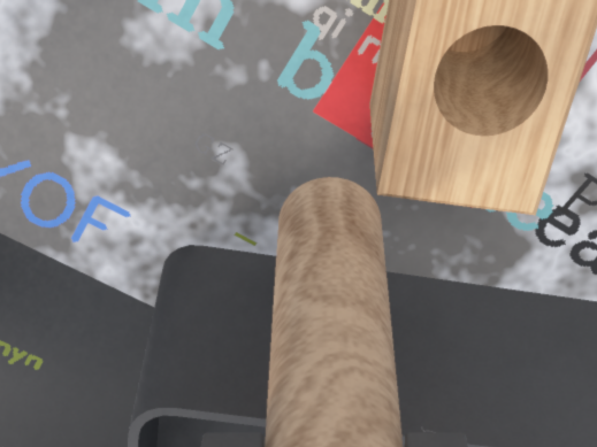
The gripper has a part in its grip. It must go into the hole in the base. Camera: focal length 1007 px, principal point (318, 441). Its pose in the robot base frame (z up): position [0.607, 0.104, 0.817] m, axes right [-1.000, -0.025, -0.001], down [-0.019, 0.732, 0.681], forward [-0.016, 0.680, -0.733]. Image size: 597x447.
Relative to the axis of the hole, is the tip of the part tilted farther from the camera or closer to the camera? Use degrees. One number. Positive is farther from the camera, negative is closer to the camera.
2

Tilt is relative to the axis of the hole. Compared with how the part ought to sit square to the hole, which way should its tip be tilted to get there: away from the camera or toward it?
Toward it

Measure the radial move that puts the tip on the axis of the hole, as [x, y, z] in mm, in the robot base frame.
[-32.3, -28.8, 0.0]

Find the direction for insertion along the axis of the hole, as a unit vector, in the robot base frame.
[0.00, 0.00, -1.00]

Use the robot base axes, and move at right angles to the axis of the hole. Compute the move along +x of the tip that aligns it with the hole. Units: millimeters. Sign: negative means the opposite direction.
-32.3

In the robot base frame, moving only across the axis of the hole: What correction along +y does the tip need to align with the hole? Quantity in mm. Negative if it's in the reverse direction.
-28.8

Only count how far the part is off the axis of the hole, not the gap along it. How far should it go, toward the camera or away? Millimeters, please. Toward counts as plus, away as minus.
+21.5 mm

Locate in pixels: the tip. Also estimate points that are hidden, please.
(329, 220)

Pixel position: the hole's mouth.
(490, 82)

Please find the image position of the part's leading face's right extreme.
(371, 213)

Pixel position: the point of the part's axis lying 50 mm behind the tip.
(332, 354)

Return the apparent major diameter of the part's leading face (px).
84 px

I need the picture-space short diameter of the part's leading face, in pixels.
75 px

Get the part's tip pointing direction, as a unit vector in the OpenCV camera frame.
[0.00, -0.66, 0.75]

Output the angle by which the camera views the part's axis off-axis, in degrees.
29°

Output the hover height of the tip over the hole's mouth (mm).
7.2 mm

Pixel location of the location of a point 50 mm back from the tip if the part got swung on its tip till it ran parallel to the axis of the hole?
(331, 361)

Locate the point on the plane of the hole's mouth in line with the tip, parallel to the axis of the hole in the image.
(329, 203)
